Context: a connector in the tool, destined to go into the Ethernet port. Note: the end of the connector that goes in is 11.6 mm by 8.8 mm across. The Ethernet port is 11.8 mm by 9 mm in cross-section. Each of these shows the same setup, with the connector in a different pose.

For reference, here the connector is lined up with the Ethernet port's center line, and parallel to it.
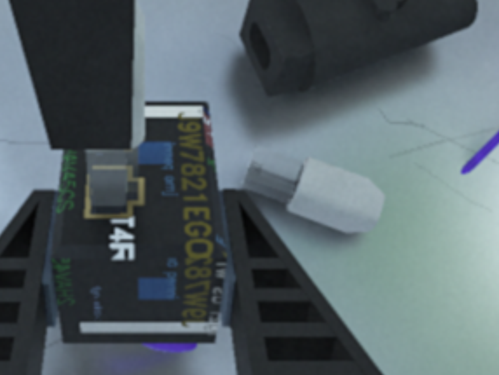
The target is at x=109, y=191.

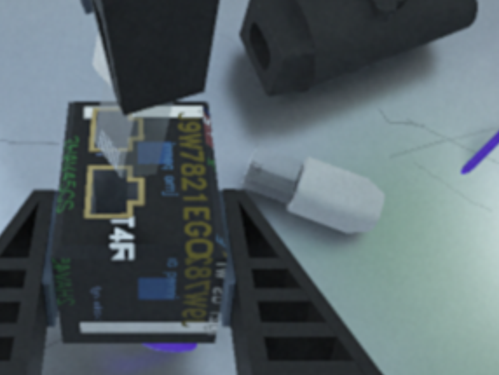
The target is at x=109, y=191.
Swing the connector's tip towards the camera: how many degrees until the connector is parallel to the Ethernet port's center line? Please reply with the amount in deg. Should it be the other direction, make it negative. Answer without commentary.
-11
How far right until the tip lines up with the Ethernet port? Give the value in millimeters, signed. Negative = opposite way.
-2.8
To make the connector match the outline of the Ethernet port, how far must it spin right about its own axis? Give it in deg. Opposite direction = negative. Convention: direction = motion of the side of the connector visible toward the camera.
-25
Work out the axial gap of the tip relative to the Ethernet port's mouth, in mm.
12.6

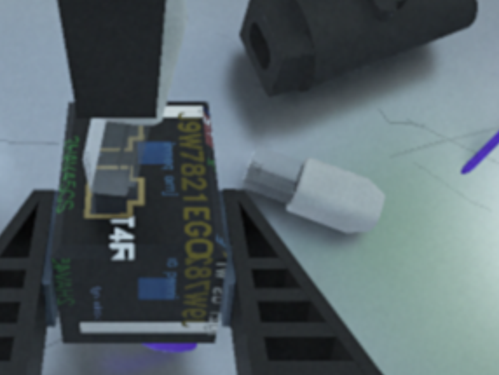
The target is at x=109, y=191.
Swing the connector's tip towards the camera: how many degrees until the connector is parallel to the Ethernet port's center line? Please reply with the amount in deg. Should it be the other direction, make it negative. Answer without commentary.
-15
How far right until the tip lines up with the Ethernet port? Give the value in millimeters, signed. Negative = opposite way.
0.9
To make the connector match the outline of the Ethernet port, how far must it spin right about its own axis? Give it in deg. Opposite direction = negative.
-9
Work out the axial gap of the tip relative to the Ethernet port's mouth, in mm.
4.6

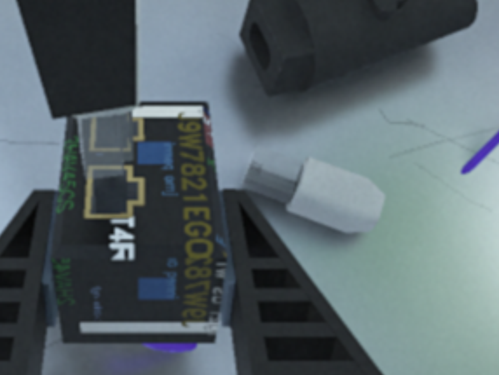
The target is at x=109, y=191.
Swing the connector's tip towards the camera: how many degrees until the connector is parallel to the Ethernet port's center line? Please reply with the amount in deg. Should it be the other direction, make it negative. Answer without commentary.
0
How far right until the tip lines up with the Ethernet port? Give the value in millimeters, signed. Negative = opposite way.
1.3
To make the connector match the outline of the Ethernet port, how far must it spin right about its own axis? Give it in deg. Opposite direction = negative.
-9
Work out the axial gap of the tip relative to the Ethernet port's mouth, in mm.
10.2

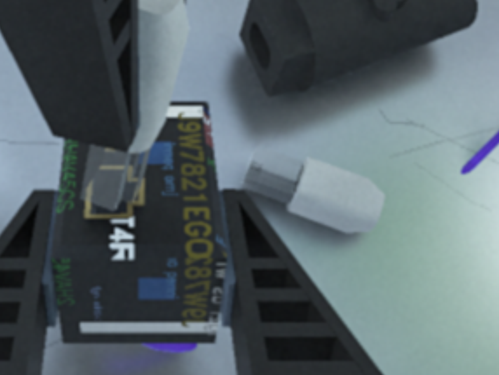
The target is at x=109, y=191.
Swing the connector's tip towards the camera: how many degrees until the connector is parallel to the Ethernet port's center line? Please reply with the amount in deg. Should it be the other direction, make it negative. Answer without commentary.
-3
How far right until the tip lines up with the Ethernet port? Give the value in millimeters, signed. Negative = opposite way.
0.2
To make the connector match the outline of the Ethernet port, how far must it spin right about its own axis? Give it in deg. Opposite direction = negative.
19
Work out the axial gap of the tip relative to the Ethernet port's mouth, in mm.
2.7

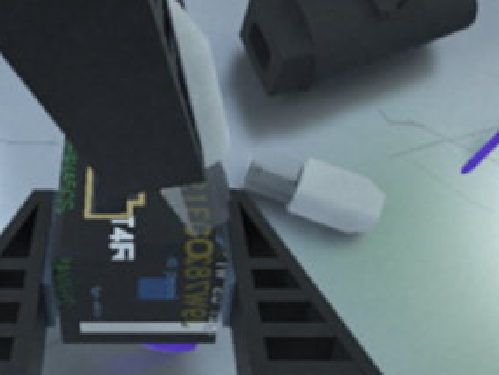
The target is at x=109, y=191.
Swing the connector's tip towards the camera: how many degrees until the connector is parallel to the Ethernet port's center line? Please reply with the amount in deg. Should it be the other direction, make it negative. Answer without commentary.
3
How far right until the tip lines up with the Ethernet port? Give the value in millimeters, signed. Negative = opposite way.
-15.2
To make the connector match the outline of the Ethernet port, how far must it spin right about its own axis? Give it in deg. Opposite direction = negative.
-26
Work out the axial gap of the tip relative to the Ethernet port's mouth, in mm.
10.5

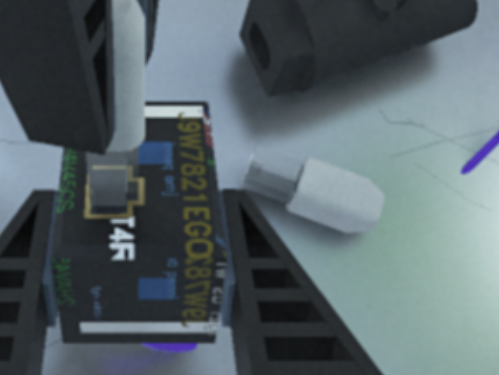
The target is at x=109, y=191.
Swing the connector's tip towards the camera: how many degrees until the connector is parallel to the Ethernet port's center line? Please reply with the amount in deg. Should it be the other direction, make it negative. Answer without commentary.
0
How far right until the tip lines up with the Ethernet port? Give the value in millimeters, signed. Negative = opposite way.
0.0
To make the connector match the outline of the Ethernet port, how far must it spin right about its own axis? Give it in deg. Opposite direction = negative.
0
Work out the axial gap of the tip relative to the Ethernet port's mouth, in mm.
1.9

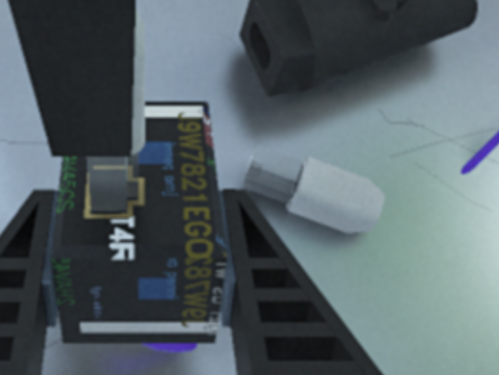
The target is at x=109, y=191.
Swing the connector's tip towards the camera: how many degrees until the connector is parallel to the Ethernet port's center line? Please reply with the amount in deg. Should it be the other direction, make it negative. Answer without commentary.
0
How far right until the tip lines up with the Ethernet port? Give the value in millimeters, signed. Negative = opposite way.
-0.1
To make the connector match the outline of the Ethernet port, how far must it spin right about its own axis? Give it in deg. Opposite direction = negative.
0
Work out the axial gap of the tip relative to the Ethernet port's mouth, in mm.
0.6
